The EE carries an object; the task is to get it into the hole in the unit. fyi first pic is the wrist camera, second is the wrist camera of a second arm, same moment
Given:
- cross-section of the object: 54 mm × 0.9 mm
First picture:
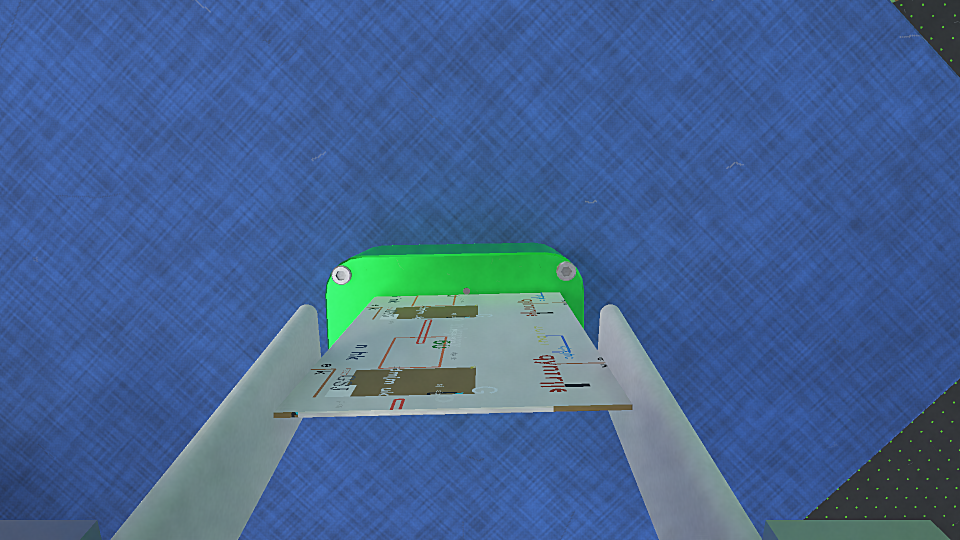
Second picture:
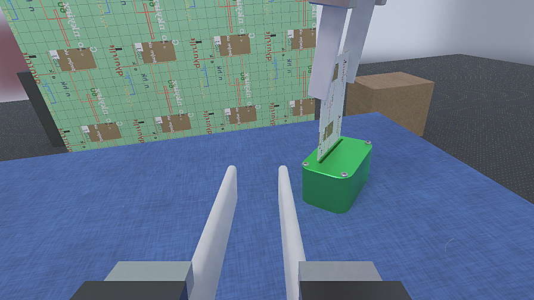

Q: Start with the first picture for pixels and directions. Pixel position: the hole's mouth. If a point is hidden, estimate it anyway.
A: x=466, y=304
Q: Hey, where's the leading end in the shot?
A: x=467, y=295
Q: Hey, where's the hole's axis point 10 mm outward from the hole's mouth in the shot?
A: x=466, y=311
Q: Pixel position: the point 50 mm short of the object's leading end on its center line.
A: x=460, y=344
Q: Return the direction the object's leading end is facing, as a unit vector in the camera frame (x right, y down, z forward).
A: [0.00, -0.16, 0.99]
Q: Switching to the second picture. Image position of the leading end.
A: x=329, y=148
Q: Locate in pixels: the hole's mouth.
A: x=332, y=150
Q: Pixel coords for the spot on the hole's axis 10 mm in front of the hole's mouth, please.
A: x=332, y=140
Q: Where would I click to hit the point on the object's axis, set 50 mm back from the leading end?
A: x=333, y=98
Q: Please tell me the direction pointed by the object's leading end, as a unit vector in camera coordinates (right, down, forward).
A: [0.04, 0.87, 0.49]
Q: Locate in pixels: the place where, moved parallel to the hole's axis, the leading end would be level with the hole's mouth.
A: x=329, y=149
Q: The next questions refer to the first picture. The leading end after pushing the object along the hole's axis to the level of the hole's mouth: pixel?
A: x=467, y=295
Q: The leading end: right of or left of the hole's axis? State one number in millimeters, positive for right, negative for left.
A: 0
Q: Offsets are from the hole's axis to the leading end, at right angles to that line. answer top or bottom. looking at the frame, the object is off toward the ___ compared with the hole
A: top
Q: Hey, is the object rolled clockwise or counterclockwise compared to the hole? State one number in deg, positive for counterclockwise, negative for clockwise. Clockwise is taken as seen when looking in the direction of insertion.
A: 0
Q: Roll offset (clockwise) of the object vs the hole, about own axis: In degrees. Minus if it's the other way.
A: 0
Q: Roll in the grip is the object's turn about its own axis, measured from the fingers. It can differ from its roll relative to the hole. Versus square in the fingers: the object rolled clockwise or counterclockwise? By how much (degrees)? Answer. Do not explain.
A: counterclockwise, 1 degree
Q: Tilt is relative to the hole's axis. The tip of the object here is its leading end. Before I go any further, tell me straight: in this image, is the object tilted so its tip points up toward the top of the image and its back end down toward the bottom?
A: Yes
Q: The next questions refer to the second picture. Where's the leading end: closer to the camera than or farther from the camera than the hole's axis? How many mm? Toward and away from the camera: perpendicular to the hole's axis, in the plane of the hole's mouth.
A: farther, 1 mm
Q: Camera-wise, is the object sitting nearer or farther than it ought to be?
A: farther
